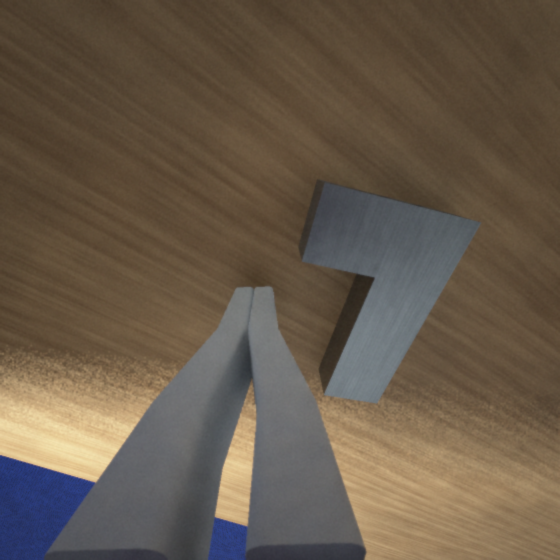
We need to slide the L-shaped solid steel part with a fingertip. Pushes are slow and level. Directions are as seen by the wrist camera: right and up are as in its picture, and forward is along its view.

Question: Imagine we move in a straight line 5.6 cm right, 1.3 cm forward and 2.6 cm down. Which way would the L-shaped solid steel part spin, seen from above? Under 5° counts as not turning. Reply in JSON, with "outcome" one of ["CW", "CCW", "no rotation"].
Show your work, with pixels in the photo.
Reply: The push goes from (255, 312) to (377, 363).
In the photo, it goes mostly right.
The center of mass is at (374, 294).
The push's line passes below the center of mass.
Pushing right, below the center of mass, turns it counterclockwise.
Answer: {"outcome": "CCW"}
